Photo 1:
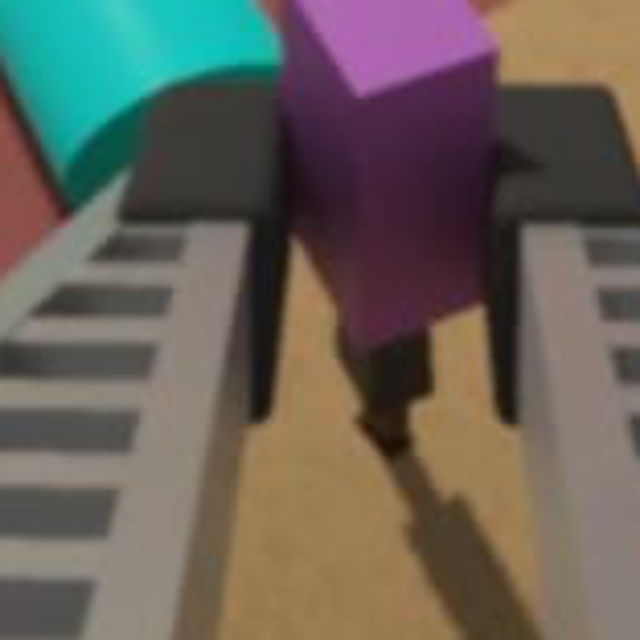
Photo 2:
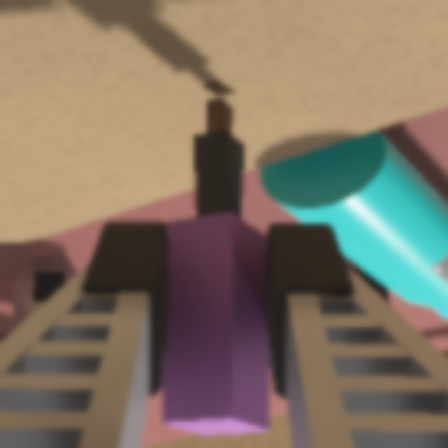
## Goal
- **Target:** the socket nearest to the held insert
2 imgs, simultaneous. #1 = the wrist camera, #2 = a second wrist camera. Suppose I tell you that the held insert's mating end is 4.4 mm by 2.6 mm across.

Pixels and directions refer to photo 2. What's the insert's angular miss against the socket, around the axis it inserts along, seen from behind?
11 degrees clockwise

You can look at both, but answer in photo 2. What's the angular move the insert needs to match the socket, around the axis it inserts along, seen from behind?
11 degrees counterclockwise

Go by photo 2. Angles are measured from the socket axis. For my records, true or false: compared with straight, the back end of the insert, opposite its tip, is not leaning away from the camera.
False

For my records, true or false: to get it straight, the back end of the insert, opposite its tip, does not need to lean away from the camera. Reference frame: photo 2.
True

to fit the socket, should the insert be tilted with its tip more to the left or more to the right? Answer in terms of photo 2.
left

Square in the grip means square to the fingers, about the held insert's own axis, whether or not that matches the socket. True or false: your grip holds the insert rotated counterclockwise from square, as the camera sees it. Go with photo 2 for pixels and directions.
True

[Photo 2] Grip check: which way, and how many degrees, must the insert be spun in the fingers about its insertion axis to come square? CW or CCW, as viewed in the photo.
CW 25°
